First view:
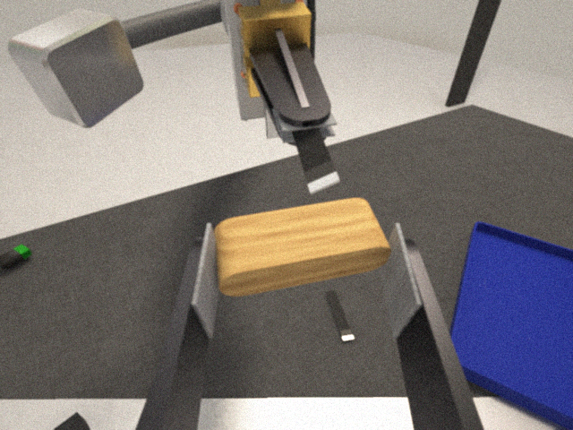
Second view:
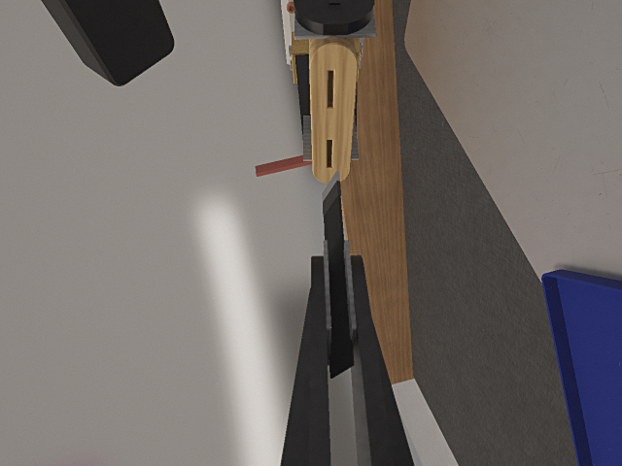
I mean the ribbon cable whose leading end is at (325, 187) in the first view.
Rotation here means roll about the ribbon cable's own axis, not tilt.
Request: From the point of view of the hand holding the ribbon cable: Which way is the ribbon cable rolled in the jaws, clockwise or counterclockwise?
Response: clockwise

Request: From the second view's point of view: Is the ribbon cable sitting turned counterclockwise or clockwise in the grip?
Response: clockwise

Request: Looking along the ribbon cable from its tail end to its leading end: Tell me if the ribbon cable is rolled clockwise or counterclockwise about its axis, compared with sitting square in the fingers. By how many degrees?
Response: 24° clockwise

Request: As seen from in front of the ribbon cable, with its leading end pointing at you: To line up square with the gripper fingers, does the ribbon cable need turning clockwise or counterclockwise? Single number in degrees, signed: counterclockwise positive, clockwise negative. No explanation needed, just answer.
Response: -24
